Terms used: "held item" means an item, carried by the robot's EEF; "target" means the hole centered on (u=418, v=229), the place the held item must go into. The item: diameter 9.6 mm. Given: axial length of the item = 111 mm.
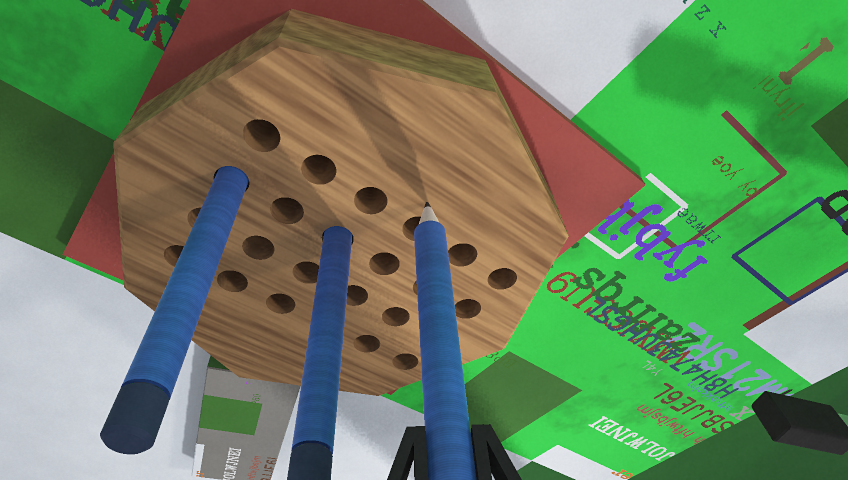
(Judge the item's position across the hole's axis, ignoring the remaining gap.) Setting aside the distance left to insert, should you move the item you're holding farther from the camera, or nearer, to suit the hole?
Farther
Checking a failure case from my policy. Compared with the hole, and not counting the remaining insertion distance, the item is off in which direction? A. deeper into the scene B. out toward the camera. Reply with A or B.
B
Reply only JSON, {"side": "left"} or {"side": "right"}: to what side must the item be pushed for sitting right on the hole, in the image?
{"side": "left"}
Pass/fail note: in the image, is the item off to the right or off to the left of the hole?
Off to the right
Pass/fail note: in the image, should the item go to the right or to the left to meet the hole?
To the left
